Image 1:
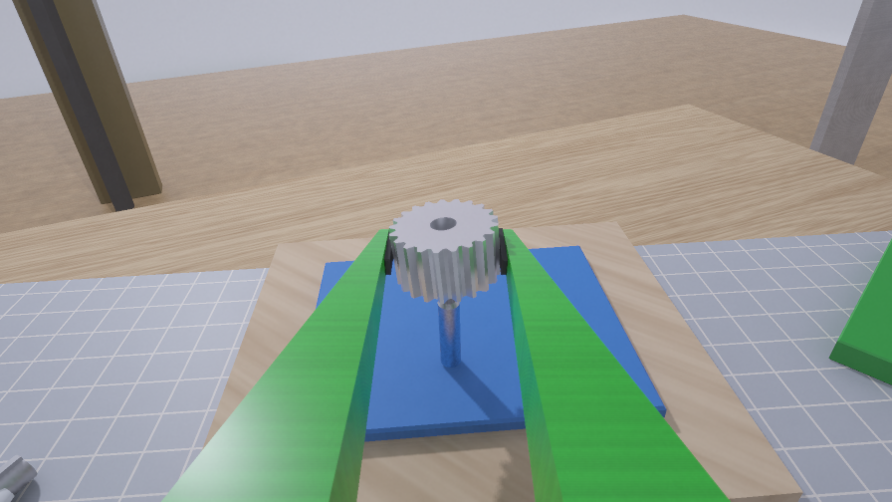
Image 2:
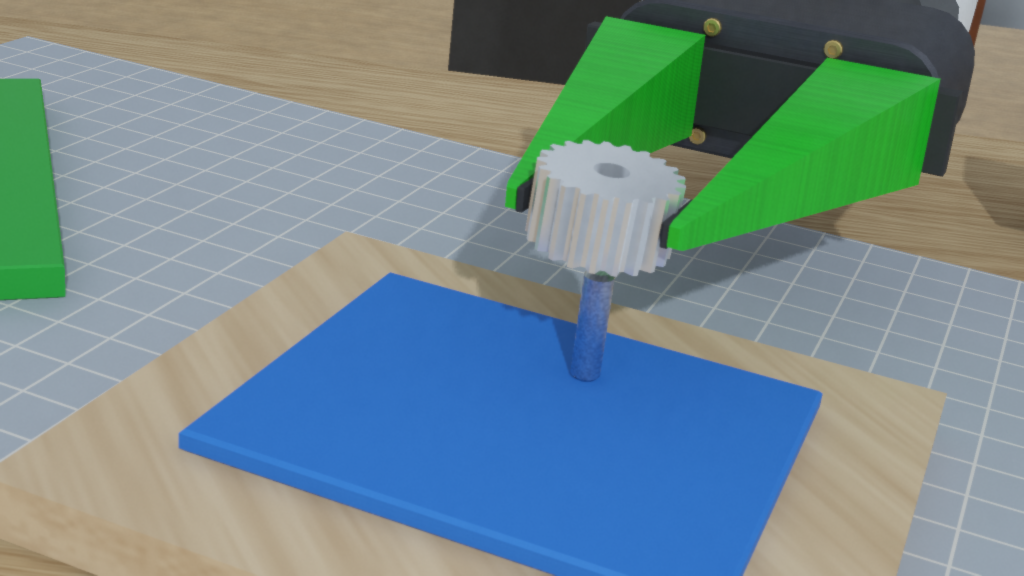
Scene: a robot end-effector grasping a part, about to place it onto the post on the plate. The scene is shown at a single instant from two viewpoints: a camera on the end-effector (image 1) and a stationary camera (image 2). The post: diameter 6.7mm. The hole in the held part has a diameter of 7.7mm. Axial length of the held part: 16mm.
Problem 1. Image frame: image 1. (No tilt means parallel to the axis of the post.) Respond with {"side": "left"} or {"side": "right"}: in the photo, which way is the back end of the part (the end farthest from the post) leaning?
{"side": "left"}

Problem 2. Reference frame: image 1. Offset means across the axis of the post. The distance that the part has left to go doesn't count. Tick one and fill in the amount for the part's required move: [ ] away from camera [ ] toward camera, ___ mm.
Toward camera, 3 mm
